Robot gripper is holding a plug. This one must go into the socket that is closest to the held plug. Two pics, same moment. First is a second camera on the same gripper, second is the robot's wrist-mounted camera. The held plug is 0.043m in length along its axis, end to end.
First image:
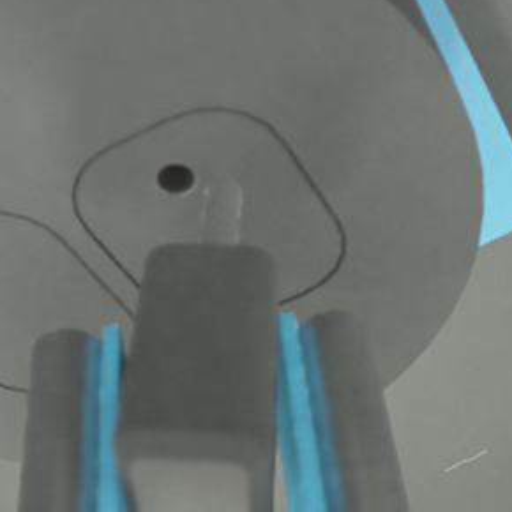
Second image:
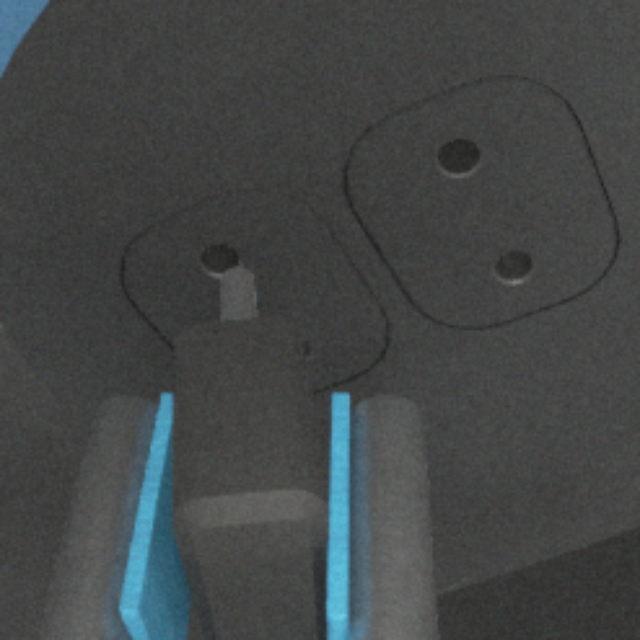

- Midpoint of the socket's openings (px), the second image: (257, 308)
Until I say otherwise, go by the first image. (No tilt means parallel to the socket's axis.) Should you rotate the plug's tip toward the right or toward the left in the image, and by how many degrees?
Toward the left, 6°
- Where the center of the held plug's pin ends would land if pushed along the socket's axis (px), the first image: (225, 220)
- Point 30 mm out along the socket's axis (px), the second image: (243, 486)
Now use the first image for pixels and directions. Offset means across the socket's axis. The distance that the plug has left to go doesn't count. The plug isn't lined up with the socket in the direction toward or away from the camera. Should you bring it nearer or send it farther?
Farther
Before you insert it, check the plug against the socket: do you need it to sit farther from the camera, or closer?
Farther
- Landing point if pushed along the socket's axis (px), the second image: (245, 314)
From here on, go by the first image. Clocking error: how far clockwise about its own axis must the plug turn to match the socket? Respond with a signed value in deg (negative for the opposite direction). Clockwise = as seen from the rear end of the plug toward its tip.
-27
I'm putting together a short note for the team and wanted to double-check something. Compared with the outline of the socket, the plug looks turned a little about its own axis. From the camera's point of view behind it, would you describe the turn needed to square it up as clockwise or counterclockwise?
Counterclockwise
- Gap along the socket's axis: 4.1 mm
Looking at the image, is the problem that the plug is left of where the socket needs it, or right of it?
It's right of it.
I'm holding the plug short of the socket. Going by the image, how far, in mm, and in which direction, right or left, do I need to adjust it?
1.8 mm, left
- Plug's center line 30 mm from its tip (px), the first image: (208, 434)
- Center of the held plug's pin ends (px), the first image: (227, 241)
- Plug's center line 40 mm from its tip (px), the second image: (262, 591)
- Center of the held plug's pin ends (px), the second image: (243, 335)
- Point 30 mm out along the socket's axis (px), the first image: (221, 405)
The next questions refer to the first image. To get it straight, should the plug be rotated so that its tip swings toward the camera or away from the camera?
Away from the camera
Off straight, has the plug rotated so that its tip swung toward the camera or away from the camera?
Toward the camera
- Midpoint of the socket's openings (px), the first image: (212, 227)
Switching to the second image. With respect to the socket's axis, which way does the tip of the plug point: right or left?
Left
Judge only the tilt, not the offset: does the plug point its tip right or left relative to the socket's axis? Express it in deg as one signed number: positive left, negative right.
+6
